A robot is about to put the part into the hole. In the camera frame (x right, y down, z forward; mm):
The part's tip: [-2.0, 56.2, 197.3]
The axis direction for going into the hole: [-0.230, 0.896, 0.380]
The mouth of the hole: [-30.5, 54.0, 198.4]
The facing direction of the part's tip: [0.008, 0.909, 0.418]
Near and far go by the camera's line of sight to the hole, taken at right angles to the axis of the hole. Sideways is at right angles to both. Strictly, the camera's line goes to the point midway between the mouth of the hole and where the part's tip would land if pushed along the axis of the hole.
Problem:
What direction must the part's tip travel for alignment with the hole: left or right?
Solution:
left
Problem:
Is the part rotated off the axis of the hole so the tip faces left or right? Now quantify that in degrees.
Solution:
right, 14 deg
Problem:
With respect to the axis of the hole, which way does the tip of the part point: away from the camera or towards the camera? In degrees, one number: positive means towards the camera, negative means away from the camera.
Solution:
-3
